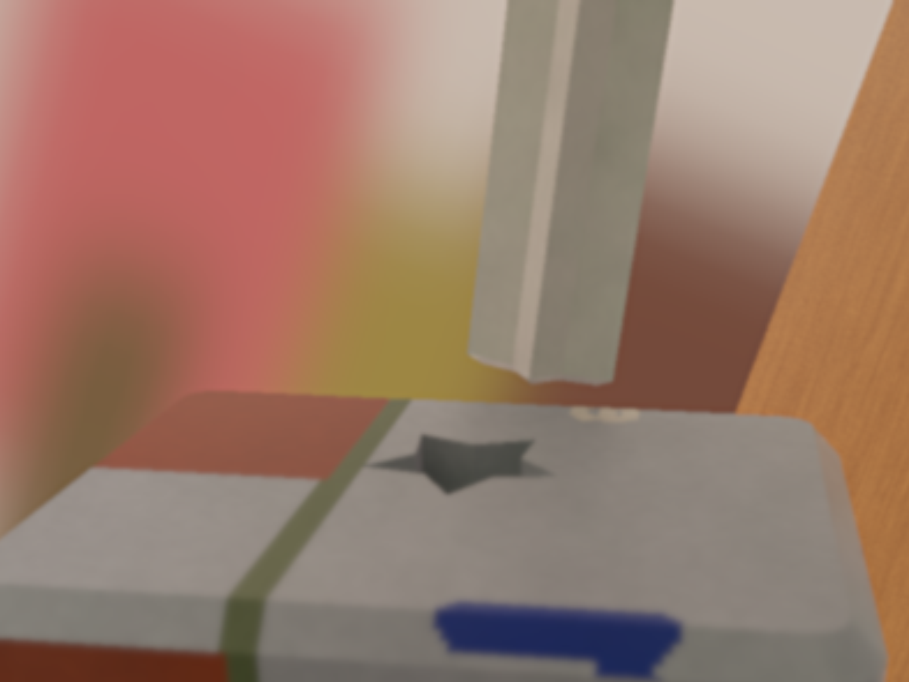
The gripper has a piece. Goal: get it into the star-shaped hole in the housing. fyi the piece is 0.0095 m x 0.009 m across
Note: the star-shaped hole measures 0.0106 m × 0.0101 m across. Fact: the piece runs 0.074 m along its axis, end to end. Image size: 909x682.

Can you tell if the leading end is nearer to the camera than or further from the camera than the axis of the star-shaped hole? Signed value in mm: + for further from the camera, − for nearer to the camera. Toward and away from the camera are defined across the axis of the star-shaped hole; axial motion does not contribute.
17.3
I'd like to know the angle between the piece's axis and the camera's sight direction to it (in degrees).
75°
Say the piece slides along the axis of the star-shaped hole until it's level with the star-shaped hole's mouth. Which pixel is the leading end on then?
(543, 378)
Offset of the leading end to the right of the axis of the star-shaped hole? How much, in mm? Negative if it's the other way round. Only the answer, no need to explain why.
4.6
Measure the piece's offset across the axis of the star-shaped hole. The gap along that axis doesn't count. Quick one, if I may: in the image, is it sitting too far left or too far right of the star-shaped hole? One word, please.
right
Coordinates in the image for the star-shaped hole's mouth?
(465, 461)
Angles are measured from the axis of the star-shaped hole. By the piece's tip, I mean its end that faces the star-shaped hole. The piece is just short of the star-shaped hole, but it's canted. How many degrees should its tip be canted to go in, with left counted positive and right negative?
-7°
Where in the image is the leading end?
(543, 369)
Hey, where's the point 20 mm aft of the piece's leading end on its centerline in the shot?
(590, 31)
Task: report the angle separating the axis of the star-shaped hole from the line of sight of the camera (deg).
72°
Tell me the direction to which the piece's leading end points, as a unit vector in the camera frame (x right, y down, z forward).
[-0.14, 0.88, 0.46]
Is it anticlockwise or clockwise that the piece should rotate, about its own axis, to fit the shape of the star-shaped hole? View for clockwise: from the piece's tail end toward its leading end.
anticlockwise
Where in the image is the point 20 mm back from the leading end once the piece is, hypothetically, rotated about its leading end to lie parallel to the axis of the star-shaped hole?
(548, 27)
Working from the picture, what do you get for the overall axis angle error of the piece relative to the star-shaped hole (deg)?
7°
